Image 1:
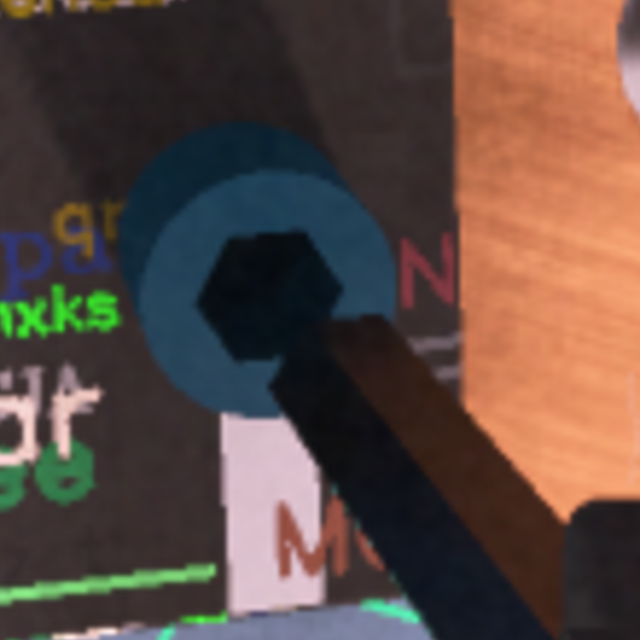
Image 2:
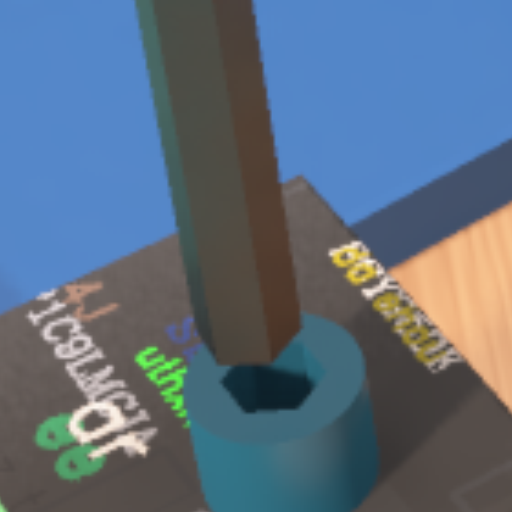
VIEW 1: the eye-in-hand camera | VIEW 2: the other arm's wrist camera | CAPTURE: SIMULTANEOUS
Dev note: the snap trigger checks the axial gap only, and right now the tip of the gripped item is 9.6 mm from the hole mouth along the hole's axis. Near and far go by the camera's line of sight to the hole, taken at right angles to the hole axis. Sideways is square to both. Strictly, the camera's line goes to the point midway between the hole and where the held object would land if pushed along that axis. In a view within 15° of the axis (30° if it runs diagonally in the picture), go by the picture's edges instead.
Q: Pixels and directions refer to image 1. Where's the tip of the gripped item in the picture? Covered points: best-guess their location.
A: [340, 378]

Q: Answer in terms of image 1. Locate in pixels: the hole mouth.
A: [269, 296]

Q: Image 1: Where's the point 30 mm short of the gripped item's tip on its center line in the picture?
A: [500, 587]

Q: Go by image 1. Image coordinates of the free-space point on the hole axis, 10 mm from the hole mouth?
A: [298, 347]

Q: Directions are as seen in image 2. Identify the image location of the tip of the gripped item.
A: [250, 333]

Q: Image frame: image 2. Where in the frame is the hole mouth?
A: [273, 376]

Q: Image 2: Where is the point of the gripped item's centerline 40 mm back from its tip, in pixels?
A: [196, 16]

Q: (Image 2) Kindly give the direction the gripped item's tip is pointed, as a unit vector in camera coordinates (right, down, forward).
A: [0.03, 0.77, 0.63]

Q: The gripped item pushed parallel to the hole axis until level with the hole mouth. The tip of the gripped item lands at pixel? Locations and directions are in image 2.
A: [263, 405]

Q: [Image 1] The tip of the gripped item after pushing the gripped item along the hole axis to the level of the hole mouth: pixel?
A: [311, 327]

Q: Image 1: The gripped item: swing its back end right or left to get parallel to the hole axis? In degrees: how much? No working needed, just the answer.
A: left, 3°

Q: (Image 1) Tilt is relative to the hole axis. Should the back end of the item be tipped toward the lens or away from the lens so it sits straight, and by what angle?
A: Toward the lens, 2°

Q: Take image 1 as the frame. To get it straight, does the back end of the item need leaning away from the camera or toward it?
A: Toward the camera

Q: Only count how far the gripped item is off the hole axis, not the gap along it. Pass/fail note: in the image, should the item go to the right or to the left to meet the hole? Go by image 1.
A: To the left

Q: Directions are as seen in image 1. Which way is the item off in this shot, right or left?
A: It's off to the right.

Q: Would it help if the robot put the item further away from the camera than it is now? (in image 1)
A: No

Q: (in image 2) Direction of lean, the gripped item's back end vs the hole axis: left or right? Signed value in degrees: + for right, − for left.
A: 1

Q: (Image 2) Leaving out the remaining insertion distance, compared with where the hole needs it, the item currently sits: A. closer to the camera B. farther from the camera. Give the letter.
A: A
